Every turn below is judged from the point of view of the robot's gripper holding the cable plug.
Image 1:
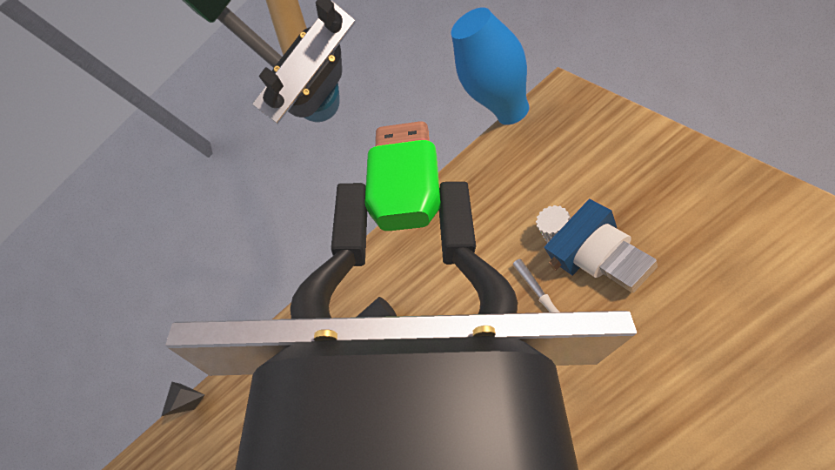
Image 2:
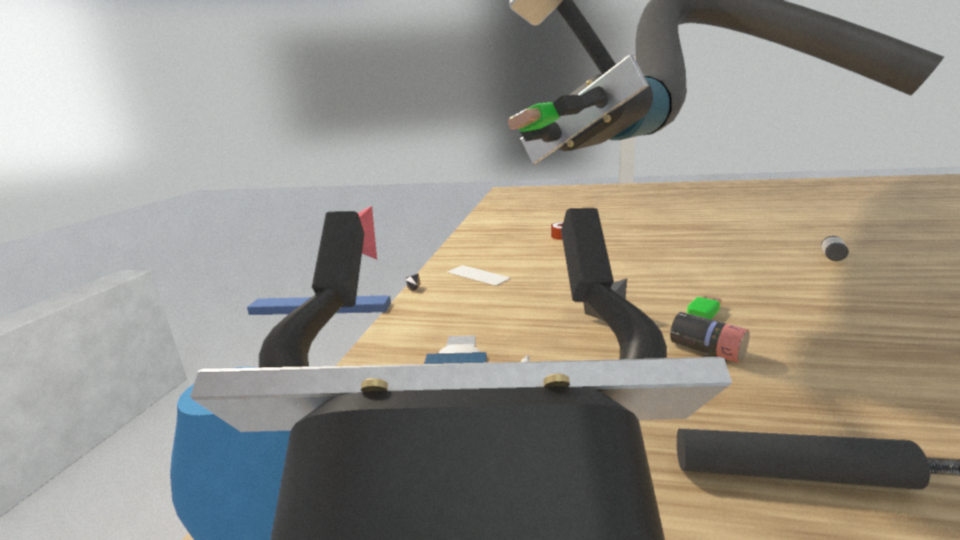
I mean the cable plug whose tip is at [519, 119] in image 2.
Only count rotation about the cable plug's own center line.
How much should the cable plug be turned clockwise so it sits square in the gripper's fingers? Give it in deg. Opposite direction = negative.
10

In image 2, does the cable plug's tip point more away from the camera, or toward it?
Toward
